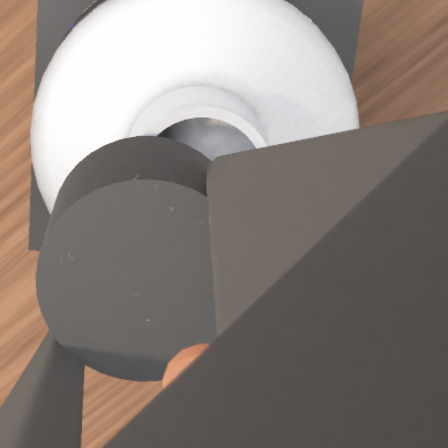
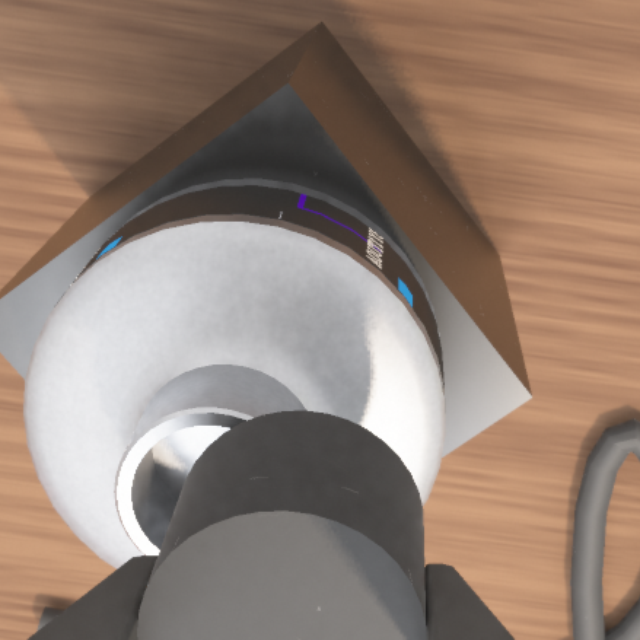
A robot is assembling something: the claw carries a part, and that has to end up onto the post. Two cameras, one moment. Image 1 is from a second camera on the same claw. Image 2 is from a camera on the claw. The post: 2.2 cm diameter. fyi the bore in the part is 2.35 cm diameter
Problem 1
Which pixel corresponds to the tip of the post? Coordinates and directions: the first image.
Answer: (201, 178)

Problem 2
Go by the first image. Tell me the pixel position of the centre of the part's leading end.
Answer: (146, 226)

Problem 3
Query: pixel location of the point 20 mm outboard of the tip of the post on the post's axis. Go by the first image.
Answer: (208, 223)

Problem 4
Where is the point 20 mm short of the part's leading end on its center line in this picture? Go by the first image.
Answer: (145, 279)

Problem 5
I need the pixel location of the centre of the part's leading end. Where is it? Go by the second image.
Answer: (301, 521)

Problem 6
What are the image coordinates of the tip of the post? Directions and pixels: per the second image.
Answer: (211, 498)

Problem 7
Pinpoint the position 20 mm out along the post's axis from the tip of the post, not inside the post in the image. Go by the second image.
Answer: (179, 602)

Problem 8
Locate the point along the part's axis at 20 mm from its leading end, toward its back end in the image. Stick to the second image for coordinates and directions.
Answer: (283, 630)

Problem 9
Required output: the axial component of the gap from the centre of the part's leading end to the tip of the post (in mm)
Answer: 2 mm

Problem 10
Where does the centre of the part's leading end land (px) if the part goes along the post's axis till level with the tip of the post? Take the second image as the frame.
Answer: (303, 511)

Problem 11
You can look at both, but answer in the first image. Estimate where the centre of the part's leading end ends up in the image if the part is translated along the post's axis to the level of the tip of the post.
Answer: (146, 221)

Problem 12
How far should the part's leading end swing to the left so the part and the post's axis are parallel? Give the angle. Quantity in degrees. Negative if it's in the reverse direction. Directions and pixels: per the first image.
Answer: 0

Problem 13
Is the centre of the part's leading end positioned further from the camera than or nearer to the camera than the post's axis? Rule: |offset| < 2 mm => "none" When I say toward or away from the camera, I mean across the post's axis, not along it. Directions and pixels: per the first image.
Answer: Further

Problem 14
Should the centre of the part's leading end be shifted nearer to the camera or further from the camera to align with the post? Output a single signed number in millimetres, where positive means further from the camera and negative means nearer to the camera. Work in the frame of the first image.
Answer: -6

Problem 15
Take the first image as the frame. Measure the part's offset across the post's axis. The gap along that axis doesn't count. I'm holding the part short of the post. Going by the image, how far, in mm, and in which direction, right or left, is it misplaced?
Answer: 8 mm, left

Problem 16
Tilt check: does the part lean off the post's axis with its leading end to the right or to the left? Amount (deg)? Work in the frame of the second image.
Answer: 0°
